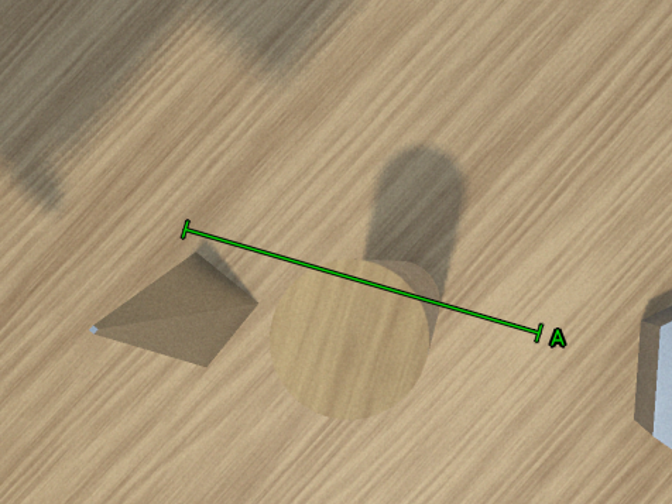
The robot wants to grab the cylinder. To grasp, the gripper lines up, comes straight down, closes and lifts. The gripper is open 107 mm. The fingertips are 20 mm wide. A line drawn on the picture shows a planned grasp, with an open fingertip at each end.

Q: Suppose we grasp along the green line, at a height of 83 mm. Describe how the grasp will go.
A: It's held firmly, and lifts cleanly.
